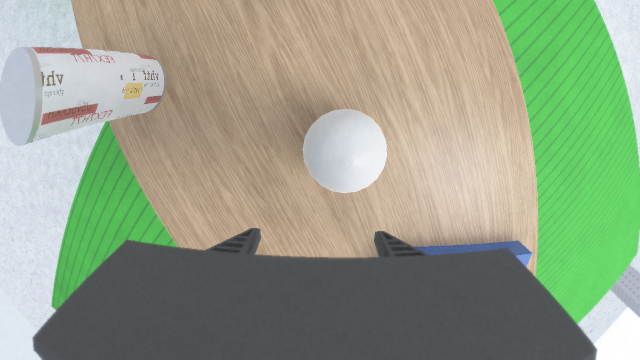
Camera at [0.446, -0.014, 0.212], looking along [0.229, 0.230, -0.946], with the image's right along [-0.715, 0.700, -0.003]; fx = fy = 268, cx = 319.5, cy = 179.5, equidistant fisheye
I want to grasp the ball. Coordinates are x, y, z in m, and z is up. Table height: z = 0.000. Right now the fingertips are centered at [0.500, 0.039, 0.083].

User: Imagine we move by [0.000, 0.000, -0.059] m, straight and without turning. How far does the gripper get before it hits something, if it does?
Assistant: All the way
